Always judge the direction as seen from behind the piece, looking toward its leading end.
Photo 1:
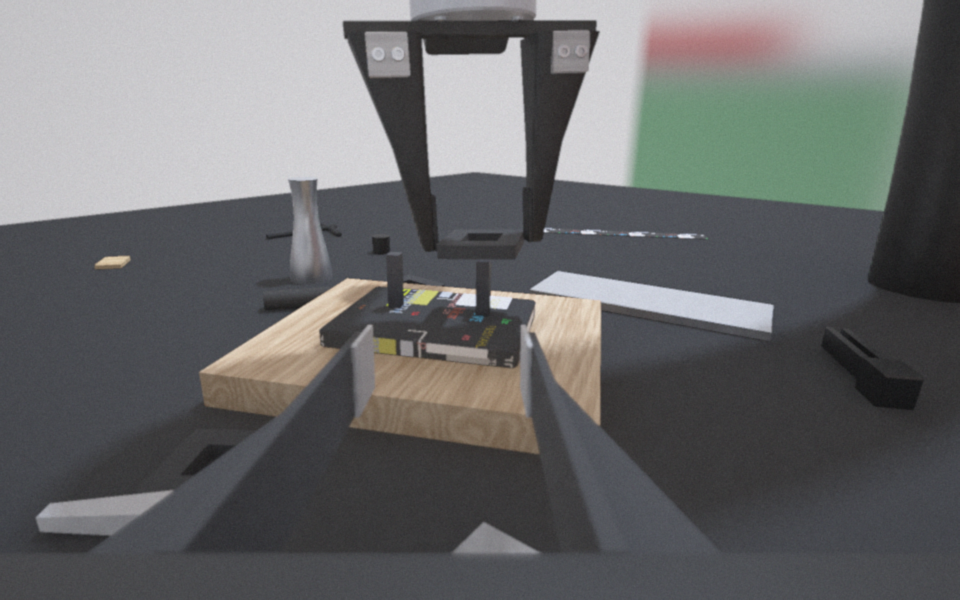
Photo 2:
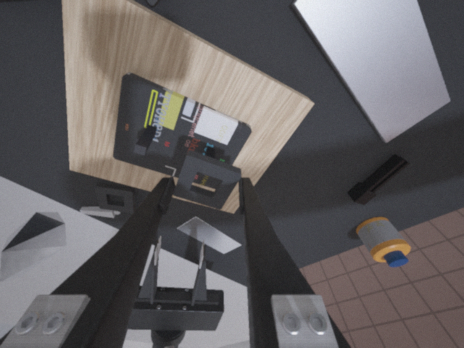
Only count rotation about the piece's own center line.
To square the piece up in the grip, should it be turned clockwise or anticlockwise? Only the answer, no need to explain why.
Anticlockwise
